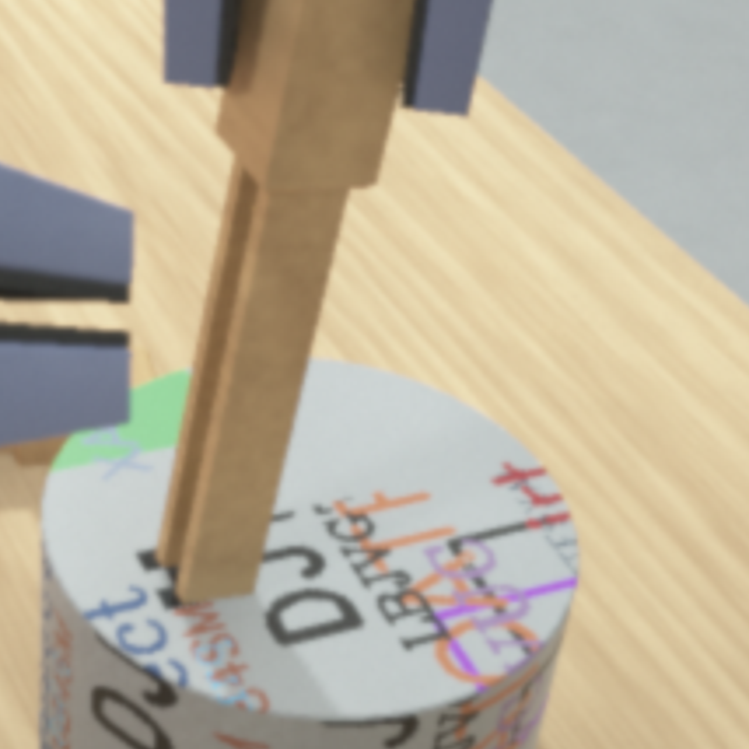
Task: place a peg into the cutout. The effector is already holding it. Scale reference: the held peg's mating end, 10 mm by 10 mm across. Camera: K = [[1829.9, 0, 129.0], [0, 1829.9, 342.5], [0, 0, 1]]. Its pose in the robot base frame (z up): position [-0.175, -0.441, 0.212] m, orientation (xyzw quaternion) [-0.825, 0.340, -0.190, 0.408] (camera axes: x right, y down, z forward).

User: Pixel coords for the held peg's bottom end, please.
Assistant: (204, 574)
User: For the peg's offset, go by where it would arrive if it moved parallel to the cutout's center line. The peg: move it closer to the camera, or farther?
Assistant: Farther
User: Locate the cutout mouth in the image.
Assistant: (190, 571)
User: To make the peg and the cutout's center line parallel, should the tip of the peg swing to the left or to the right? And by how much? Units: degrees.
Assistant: right, 6 degrees
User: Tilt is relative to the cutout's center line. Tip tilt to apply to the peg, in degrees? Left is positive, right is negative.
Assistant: -6°
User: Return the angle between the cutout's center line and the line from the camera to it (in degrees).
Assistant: 47 degrees
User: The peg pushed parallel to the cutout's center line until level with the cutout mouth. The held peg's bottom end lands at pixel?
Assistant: (203, 580)
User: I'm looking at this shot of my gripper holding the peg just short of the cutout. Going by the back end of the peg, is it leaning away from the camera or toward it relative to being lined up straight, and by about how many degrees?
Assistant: Away from the camera, 5°
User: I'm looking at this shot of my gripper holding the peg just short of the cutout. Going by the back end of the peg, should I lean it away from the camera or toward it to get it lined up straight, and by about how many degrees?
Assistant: Toward the camera, 5°
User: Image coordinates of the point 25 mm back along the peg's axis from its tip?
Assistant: (238, 416)
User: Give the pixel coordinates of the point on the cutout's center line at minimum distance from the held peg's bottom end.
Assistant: (190, 566)
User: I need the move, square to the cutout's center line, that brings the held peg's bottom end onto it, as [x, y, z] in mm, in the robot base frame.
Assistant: [-0.1, 2.2, 0.0]
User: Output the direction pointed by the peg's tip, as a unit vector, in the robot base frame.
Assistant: [-0.14, 0.02, -0.99]
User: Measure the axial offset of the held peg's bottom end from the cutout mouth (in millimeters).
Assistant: 1.0 mm
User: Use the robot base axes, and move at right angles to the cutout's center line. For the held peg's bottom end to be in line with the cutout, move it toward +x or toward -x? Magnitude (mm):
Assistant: -x, 0.1 mm
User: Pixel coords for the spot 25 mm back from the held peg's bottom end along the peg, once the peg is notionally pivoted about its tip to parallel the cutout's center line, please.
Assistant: (216, 425)
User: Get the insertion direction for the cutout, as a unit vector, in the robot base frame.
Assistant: [0.00, 0.00, -1.00]
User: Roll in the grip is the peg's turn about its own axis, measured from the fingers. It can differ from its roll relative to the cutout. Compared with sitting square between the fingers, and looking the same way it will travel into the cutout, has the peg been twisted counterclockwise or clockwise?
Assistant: counterclockwise
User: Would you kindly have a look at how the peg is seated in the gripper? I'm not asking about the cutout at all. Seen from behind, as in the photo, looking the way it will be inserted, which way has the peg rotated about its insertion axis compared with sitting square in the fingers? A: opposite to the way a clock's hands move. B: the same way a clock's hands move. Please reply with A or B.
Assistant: A
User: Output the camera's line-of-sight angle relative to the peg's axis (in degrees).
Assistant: 52 degrees
